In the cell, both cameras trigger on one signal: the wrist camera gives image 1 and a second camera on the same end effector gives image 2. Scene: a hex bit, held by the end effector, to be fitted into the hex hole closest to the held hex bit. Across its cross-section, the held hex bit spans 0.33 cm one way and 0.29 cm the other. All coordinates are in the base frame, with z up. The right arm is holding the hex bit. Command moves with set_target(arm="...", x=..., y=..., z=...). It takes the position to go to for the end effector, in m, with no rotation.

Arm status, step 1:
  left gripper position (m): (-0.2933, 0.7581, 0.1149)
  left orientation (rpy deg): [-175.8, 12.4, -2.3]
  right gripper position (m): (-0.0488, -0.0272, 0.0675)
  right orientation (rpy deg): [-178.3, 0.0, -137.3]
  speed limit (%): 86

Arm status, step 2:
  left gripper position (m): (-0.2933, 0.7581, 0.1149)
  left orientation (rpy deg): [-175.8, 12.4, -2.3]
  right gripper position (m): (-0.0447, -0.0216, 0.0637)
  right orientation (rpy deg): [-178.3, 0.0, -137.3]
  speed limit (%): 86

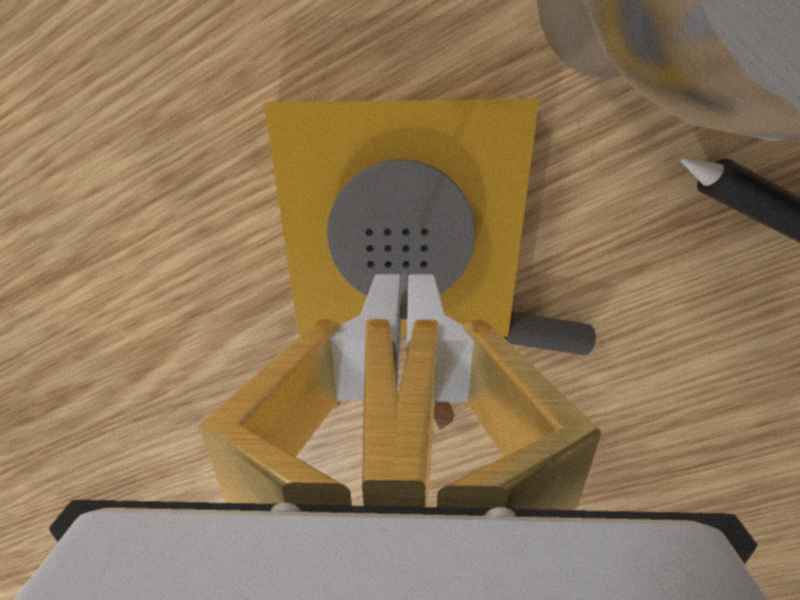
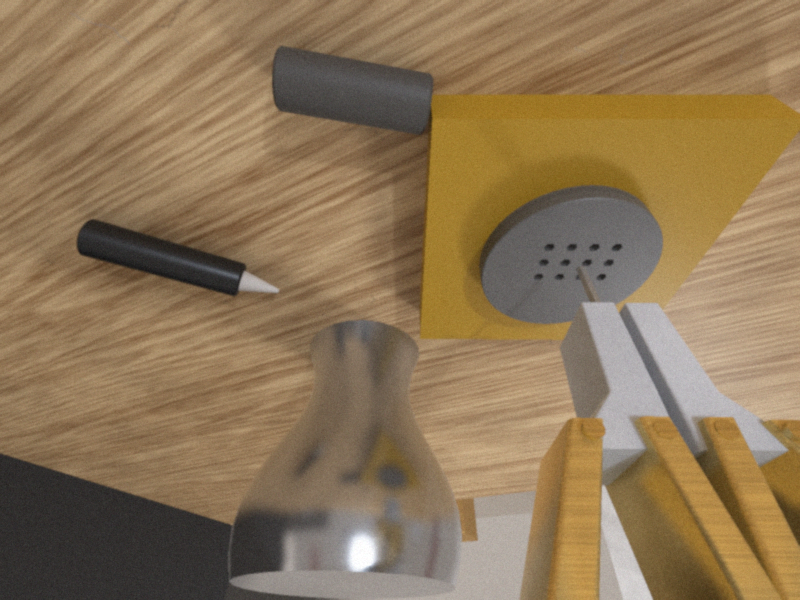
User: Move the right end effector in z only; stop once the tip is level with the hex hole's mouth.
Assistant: set_target(arm="right", x=-0.0447, y=-0.0216, z=0.0525)
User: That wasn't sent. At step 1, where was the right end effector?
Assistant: (-0.0488, -0.0272, 0.0675)
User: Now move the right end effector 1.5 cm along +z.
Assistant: set_target(arm="right", x=-0.0447, y=-0.0216, z=0.0787)
